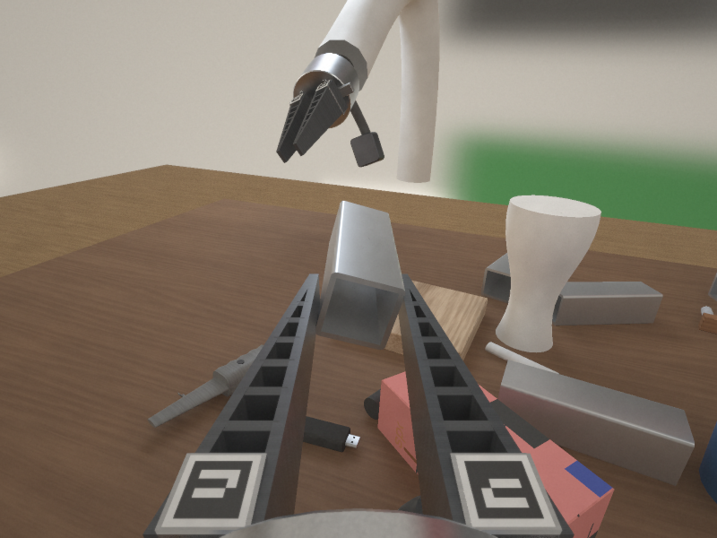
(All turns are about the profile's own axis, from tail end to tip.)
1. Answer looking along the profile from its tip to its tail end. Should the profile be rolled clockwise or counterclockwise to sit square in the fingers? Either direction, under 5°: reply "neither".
Clockwise

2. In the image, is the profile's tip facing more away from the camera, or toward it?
Away
